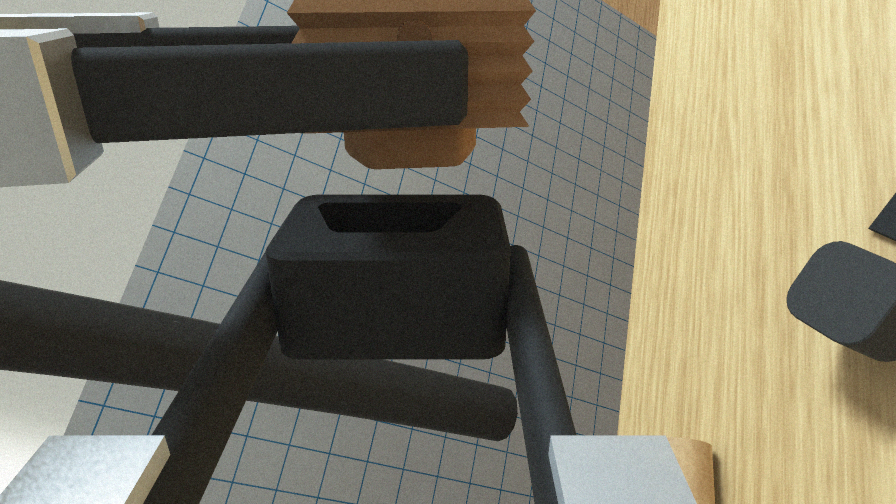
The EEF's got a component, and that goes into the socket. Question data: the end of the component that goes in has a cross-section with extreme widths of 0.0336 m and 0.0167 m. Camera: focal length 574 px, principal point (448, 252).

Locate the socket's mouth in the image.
(387, 216)

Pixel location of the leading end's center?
(412, 158)

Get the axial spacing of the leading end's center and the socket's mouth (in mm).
11.0 mm

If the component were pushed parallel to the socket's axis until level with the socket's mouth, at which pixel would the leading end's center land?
(414, 200)

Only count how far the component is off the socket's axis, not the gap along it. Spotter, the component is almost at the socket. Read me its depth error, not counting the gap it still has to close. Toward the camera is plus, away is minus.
-10.1 mm

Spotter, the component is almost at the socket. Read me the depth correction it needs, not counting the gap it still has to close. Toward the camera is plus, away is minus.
+10.1 mm

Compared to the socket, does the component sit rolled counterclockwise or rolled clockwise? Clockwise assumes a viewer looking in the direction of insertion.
counterclockwise

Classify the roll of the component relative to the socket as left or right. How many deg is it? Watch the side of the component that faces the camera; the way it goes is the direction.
right, 7°
